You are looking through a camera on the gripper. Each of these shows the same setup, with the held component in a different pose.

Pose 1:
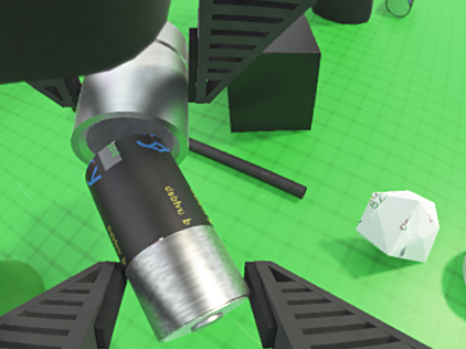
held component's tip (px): (126, 164)
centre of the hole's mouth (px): (129, 148)

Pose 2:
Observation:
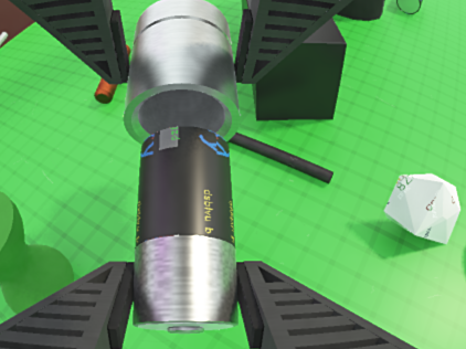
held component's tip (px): (185, 151)
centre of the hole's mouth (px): (181, 123)

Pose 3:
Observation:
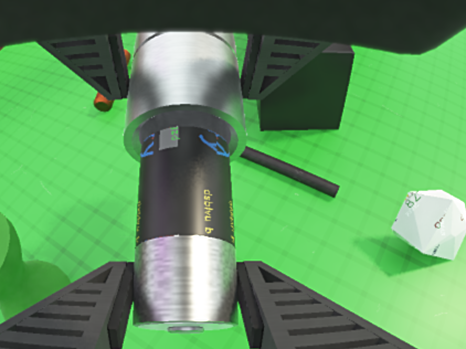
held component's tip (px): (185, 151)
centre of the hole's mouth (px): (184, 143)

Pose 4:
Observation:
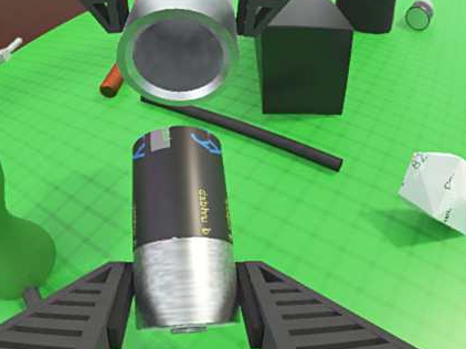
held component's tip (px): (176, 150)
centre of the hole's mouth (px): (177, 61)

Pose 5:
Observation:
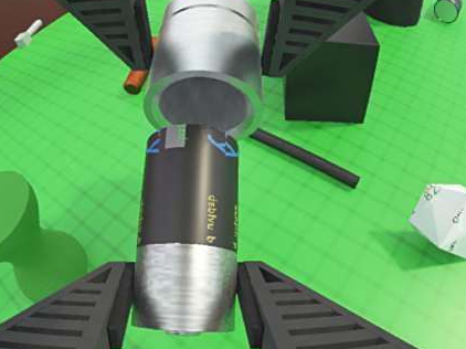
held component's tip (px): (192, 146)
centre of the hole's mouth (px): (202, 113)

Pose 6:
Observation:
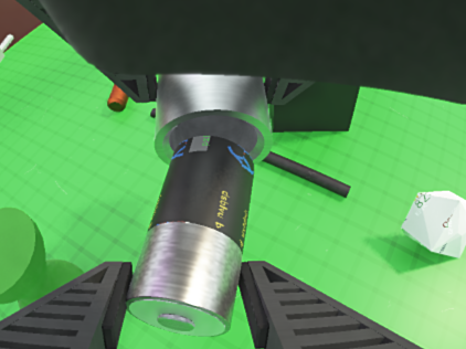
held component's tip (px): (213, 166)
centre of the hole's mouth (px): (213, 146)

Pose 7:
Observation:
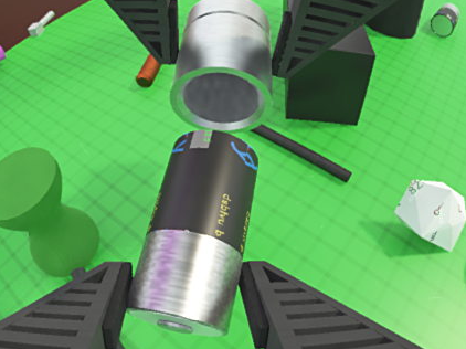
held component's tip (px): (215, 157)
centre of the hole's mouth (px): (220, 103)

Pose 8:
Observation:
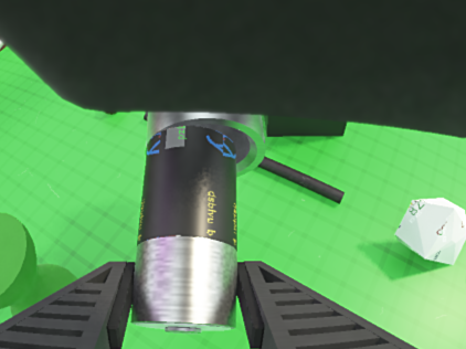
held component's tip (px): (191, 150)
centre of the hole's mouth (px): (205, 154)
